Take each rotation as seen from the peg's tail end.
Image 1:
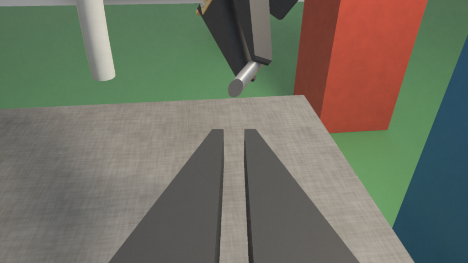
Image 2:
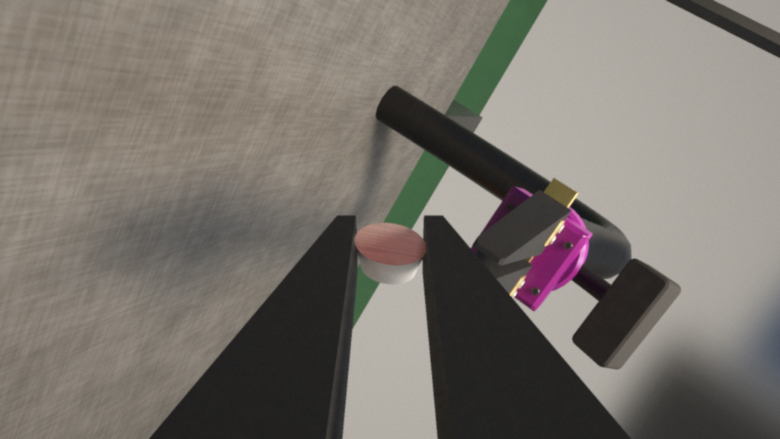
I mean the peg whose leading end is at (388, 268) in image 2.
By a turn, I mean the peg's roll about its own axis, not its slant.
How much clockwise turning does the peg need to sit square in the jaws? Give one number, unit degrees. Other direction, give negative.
-9
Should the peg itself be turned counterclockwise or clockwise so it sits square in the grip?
Counterclockwise
